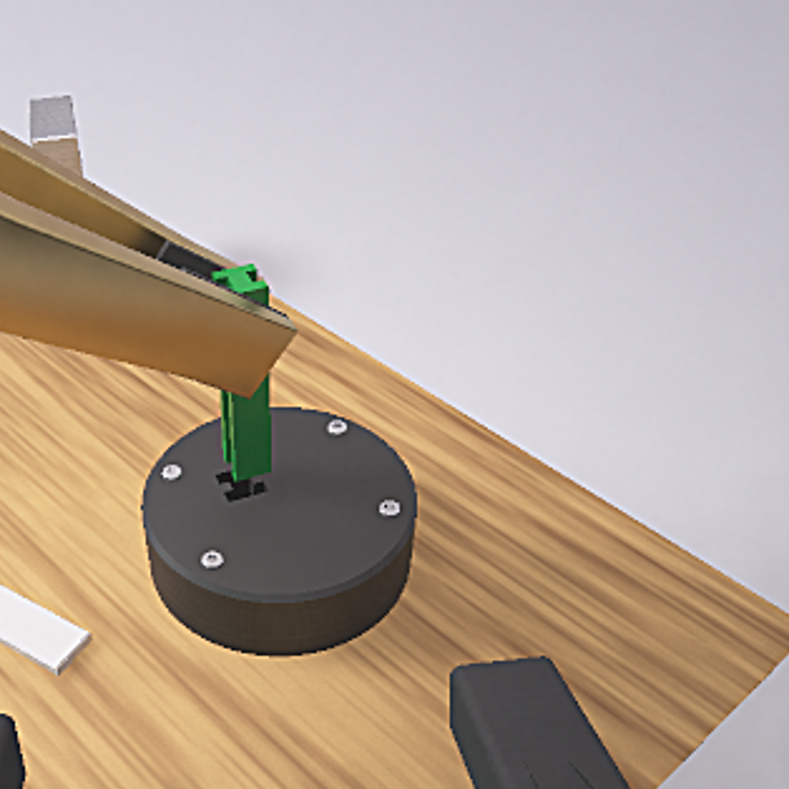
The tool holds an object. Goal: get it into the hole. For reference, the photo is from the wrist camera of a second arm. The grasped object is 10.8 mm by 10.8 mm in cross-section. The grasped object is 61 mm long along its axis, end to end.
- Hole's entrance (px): (241, 482)
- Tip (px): (247, 464)
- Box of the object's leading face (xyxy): [225, 449, 270, 480]
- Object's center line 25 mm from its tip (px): (244, 396)
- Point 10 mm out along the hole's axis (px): (240, 457)
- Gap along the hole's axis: 6.5 mm
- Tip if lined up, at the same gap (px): (240, 466)
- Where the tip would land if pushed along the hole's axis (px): (248, 480)
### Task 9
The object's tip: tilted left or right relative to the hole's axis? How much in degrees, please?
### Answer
0°
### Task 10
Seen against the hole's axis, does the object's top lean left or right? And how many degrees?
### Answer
0°
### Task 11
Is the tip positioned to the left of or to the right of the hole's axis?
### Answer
Right
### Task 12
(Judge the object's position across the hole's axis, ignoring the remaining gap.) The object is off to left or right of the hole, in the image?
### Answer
Right
